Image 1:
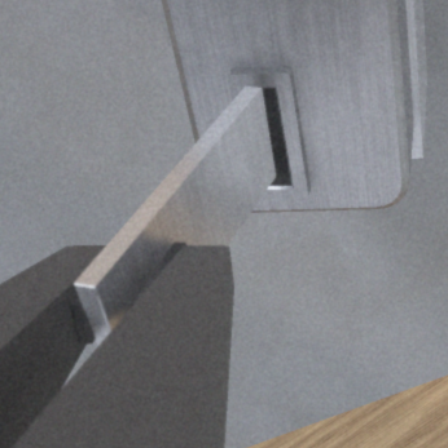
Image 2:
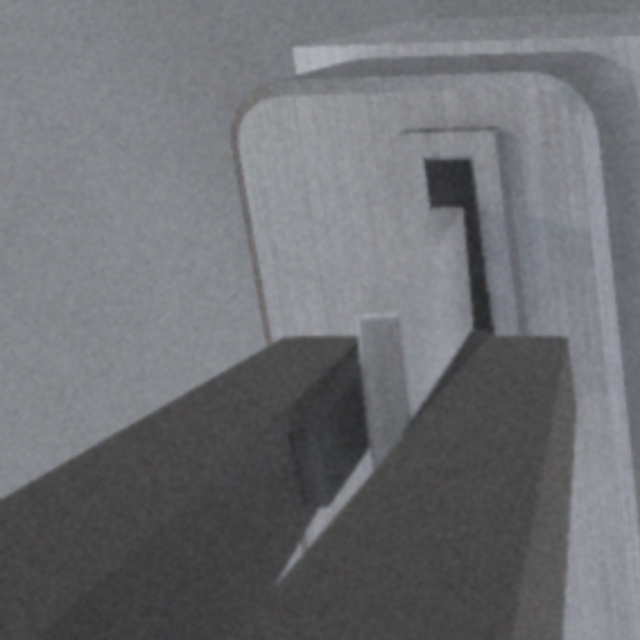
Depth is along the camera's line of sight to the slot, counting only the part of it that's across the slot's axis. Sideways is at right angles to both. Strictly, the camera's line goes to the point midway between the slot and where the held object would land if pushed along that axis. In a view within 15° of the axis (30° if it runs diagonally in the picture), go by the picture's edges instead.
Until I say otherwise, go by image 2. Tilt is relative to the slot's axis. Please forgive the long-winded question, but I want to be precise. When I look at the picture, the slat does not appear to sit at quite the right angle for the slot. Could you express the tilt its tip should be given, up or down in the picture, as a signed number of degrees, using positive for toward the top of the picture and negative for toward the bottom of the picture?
+3°
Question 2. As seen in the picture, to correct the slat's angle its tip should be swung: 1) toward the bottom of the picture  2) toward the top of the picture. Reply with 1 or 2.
2
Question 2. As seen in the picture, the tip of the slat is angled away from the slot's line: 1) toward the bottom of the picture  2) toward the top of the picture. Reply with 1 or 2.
1
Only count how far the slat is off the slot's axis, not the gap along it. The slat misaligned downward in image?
Yes
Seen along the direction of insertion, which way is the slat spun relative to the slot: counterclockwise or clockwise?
It's spun clockwise.
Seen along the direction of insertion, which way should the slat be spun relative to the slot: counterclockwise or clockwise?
It should be spun counterclockwise.
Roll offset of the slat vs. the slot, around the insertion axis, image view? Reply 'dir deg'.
cw 2
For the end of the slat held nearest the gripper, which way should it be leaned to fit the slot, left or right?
left
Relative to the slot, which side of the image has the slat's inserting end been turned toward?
Left
